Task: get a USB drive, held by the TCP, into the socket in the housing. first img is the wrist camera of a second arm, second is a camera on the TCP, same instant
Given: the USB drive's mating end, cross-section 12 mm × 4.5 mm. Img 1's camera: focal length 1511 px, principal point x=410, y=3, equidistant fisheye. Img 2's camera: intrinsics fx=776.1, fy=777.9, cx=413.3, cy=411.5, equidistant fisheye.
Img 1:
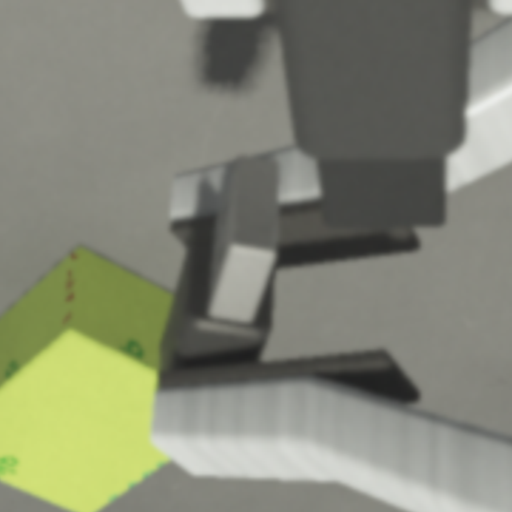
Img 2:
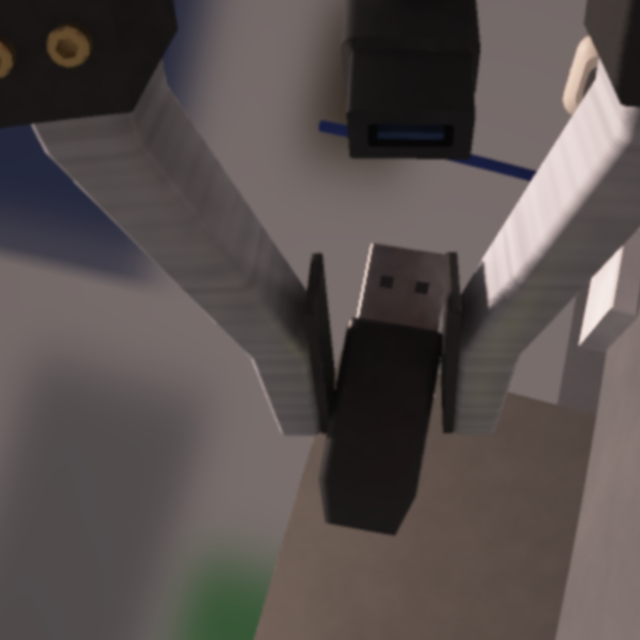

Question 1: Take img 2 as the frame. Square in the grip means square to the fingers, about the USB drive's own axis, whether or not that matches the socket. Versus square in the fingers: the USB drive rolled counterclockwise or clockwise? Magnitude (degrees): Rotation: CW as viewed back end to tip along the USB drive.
Counterclockwise, 2°
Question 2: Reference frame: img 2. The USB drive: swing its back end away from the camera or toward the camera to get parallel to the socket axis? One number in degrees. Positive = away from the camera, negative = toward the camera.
-17
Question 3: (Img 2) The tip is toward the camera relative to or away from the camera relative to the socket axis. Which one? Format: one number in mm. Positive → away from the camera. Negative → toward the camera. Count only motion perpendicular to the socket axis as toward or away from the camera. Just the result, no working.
13
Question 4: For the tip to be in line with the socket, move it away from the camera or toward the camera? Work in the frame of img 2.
Toward
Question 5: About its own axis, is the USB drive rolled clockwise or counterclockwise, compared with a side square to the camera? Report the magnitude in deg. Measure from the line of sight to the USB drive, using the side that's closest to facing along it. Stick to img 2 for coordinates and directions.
Counterclockwise, 4°
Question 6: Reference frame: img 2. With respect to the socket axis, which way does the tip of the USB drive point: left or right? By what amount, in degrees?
Right, 10°
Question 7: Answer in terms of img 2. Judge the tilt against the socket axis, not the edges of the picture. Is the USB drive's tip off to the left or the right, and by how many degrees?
The right, 10°
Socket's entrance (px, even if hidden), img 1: x=384, y=138
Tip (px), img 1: x=256, y=202
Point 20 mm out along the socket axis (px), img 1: x=389, y=241
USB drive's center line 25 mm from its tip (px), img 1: x=210, y=340
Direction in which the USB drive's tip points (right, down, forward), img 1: [0.28, -0.70, -0.66]
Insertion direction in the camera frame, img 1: [-0.01, -0.60, -0.80]
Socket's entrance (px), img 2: x=410, y=135
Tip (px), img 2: x=411, y=252
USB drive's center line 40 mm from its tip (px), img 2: x=363, y=516
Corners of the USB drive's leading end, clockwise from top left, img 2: x=371, y=241, x=451, y=254, x=450, y=263, x=373, y=250
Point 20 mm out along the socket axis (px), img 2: x=410, y=248
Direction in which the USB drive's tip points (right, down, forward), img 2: [0.17, -0.98, 0.08]
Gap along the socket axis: 12 mm
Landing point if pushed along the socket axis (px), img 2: x=411, y=188
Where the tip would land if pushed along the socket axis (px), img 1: x=243, y=137
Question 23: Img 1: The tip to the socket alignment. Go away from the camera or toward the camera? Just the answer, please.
Toward
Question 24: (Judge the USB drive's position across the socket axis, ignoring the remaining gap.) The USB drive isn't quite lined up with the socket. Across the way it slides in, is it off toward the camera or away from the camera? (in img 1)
away
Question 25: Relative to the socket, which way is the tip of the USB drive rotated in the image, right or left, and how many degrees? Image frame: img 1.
Right, 18 degrees
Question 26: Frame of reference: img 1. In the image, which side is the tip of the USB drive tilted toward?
Right
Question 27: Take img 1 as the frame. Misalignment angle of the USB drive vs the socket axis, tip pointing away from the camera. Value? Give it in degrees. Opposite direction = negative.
8
